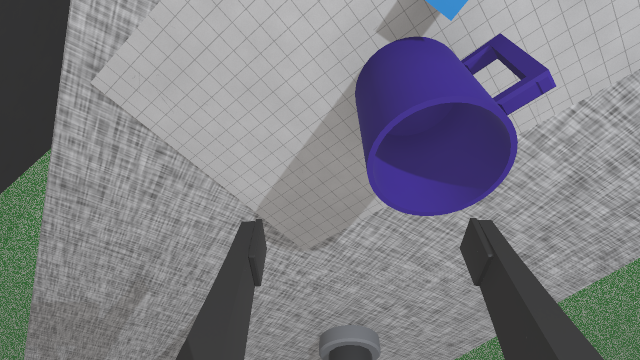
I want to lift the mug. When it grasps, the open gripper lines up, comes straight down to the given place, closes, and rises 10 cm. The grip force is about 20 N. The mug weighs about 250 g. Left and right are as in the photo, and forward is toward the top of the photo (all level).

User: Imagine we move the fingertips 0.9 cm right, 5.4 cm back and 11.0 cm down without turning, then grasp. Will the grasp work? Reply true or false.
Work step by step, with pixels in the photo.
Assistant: Open fingertips: (304, 172) and (410, 171)
Their height above the table: 5.6 cm
Way in: a finger hits the mug at (423, 211).
Answer: false
